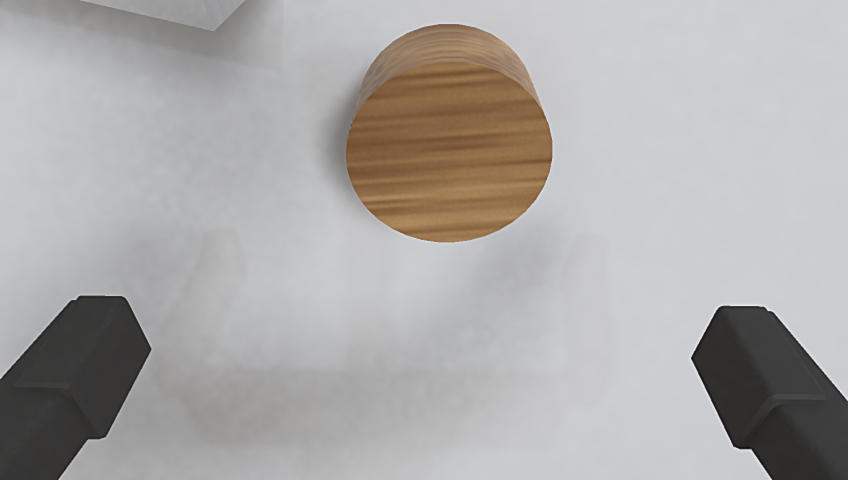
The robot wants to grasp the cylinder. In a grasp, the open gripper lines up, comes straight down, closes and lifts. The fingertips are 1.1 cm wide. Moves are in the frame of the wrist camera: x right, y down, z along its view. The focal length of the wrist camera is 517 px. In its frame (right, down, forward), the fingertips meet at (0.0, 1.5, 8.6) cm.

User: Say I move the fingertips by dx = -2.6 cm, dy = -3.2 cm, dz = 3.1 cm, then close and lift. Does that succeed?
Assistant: No
